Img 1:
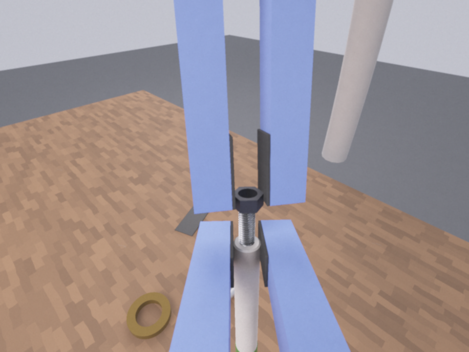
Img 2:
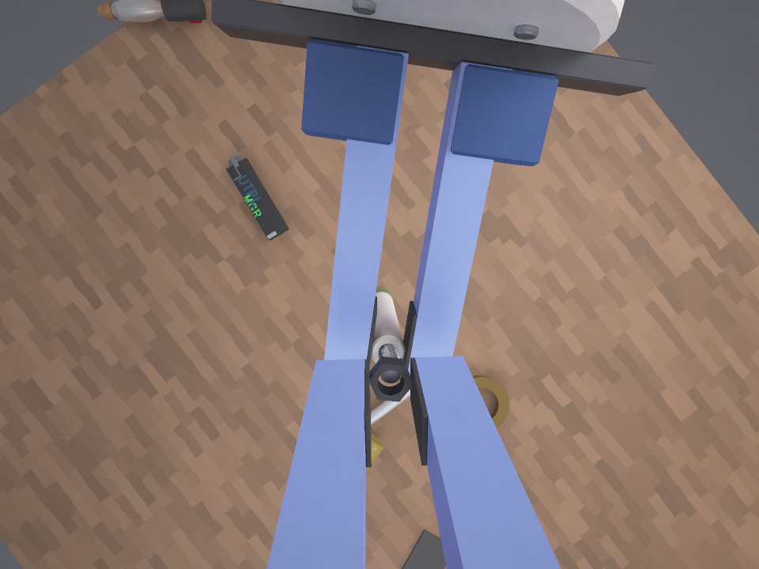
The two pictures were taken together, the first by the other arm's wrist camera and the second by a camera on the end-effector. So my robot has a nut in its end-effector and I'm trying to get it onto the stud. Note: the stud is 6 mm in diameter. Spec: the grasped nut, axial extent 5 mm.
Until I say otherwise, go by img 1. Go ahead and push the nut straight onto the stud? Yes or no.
Yes. It's lined up and straight, so guide it straight on.
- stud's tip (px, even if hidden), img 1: [247, 206]
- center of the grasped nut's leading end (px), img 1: [247, 206]
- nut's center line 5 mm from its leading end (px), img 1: [247, 193]
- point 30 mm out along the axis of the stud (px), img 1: [247, 120]
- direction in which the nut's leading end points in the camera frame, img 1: [0.02, 0.90, 0.43]
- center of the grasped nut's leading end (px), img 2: [389, 374]
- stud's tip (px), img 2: [390, 373]
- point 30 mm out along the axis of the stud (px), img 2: [399, 438]
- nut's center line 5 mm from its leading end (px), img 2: [390, 382]
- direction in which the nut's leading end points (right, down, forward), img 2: [-0.03, -0.19, 0.98]
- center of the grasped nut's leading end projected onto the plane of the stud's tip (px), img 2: [389, 374]
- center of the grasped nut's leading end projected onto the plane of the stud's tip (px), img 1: [247, 206]

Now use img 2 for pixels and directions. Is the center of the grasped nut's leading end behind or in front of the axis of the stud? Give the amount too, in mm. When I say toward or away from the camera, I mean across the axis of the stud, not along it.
0 mm
